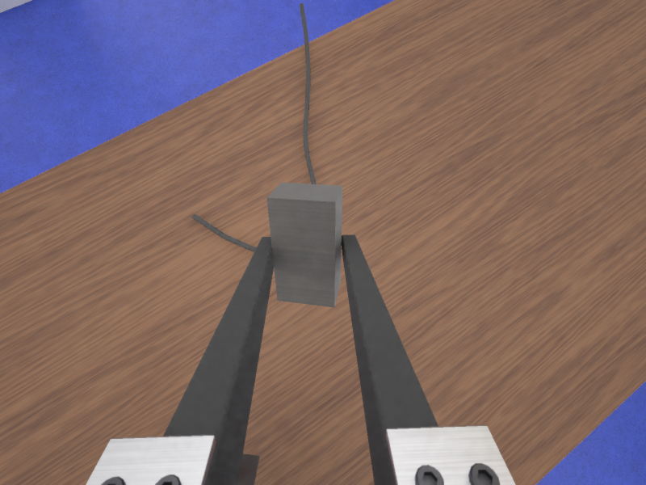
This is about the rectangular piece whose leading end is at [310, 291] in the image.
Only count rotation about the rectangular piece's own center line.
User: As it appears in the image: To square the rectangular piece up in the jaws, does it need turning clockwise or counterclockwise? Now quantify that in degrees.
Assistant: 13 deg counterclockwise
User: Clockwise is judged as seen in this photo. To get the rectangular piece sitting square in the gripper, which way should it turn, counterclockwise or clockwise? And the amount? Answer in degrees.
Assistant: 13 deg counterclockwise
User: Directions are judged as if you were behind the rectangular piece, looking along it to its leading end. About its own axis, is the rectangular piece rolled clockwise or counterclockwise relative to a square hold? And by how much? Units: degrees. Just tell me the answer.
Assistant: 13 deg clockwise
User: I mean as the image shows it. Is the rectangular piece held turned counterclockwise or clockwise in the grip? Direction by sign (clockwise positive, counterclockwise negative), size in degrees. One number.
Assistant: +13
